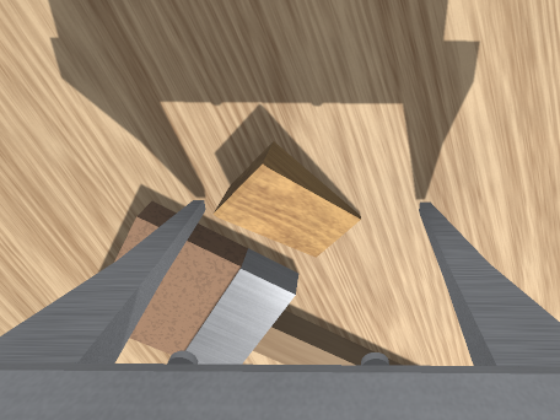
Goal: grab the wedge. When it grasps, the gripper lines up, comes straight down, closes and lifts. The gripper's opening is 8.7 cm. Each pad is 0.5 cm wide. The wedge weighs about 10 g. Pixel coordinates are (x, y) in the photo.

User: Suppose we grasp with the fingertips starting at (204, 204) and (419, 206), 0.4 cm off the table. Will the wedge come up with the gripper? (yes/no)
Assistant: yes
